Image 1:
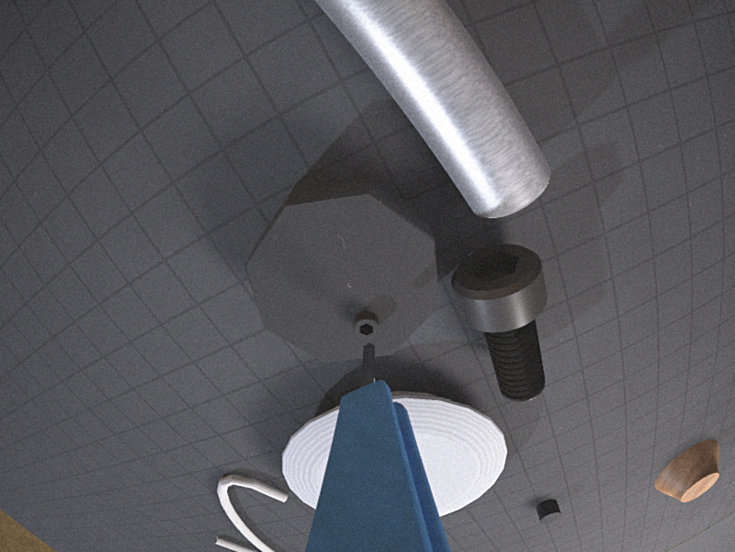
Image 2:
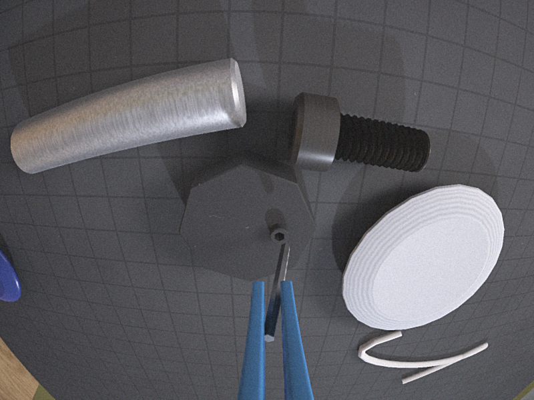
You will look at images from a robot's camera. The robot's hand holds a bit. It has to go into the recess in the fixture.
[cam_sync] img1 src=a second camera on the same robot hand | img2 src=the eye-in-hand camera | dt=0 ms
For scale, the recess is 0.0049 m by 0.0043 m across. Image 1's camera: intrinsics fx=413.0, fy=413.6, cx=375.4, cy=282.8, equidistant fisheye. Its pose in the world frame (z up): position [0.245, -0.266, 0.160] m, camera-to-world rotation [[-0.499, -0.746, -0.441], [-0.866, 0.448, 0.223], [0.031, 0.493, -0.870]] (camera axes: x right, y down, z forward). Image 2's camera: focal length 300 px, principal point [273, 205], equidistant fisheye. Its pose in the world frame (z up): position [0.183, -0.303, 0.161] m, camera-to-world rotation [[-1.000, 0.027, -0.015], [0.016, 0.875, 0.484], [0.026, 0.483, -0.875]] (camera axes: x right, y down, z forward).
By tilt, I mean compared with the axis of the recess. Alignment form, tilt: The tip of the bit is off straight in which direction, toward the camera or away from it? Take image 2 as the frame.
The tip is off straight by 4° away from the camera.
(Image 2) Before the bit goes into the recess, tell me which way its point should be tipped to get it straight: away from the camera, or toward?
Toward
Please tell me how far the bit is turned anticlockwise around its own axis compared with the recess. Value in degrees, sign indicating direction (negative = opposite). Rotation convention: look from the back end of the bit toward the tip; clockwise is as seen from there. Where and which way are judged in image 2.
0
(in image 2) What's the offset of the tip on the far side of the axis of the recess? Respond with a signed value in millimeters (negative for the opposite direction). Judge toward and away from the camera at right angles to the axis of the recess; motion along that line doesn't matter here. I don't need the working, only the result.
0.6
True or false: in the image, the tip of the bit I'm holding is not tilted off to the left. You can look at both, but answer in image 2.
True
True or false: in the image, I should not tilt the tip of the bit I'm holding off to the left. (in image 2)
False
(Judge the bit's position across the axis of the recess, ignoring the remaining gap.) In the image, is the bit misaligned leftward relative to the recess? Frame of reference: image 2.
No
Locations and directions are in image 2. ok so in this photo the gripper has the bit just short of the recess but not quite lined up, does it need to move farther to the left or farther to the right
farther to the left
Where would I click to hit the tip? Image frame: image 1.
[369, 348]
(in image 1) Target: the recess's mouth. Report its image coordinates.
[366, 329]
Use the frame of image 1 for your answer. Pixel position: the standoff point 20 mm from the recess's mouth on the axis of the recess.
[367, 371]
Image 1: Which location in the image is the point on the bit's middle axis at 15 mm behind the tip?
[368, 374]
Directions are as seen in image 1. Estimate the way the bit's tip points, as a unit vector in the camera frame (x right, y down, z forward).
[0.00, -0.34, 0.94]
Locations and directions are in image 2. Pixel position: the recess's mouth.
[279, 236]
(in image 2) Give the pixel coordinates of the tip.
[285, 246]
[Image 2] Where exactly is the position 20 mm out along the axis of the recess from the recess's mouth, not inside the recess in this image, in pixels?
[281, 266]
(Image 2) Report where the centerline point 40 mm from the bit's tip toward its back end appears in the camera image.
[272, 316]
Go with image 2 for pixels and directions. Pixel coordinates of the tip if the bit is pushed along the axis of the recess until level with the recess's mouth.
[284, 237]
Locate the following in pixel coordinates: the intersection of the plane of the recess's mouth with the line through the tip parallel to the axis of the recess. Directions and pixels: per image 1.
[368, 335]
